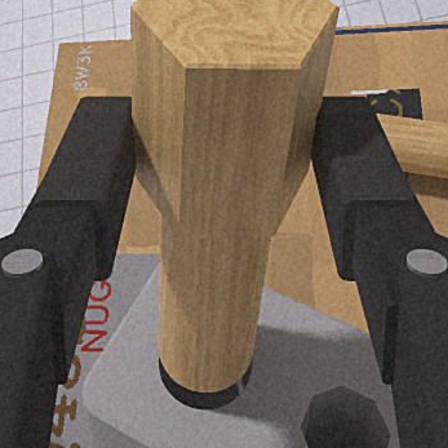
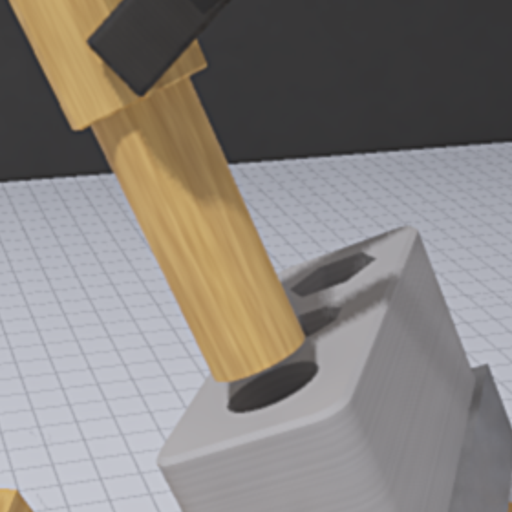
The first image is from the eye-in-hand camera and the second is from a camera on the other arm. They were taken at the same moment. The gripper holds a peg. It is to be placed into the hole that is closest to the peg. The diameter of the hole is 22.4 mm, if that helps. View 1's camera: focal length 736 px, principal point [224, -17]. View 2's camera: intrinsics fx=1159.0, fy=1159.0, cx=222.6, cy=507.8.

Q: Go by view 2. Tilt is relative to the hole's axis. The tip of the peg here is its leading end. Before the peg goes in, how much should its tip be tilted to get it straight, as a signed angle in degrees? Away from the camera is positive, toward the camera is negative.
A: +3°
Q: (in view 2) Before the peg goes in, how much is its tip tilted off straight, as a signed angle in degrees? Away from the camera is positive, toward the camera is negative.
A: -3°
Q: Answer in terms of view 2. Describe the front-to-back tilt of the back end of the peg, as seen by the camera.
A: Leaning away from the camera
